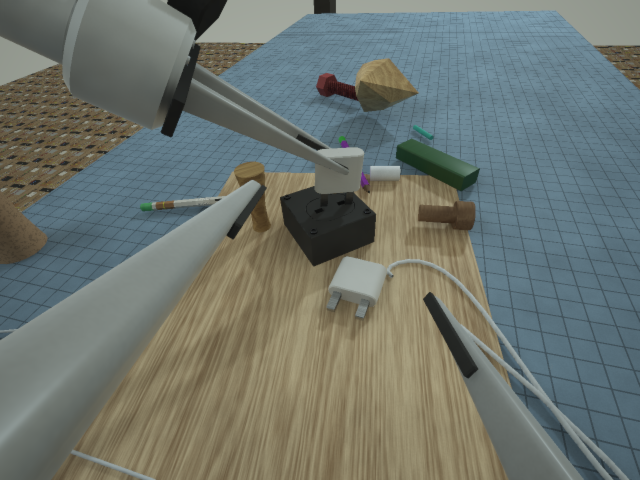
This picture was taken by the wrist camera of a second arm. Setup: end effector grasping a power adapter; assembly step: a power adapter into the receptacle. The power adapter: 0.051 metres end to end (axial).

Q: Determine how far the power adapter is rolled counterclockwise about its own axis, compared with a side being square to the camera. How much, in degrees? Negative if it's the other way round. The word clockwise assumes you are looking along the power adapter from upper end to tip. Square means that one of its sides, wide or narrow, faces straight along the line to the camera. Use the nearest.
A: 14
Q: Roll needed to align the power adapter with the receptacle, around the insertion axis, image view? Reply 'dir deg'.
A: ccw 17
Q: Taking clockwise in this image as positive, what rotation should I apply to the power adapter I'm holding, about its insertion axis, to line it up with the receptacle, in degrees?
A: -17°
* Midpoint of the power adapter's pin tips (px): (336, 204)
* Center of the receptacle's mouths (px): (330, 206)
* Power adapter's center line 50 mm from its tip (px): (340, 152)
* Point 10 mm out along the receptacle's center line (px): (329, 197)
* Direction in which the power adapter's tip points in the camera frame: [-0.03, 0.73, 0.68]
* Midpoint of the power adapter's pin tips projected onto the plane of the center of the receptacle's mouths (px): (336, 205)
